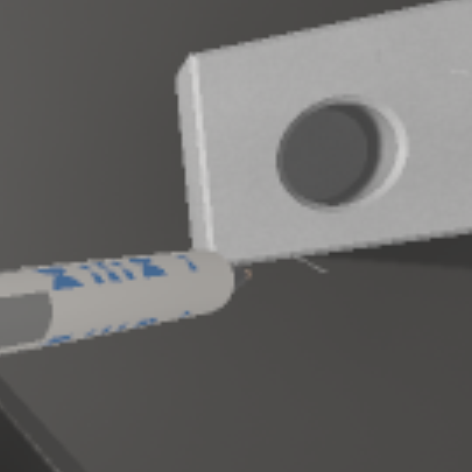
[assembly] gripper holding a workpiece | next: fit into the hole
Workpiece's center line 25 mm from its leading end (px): x=176, y=285
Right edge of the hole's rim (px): x=399, y=154
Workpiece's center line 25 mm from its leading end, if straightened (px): x=272, y=293
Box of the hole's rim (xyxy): [283, 102, 399, 205]
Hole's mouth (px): x=340, y=154
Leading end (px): x=249, y=274
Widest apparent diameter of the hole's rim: 119 px
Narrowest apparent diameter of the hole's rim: 100 px
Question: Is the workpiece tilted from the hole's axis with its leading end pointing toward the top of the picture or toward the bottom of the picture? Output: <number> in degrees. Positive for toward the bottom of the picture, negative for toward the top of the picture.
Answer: 1
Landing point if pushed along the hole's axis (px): x=245, y=270
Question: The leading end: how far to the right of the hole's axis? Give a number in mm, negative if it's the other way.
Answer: -11
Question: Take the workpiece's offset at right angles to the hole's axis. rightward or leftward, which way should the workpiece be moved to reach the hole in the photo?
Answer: rightward
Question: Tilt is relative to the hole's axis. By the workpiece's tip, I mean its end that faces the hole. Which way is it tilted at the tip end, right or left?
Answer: right
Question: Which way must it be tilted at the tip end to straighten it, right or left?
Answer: left
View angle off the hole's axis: 10°
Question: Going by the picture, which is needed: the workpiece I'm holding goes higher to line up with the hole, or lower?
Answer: higher
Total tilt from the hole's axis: 27°
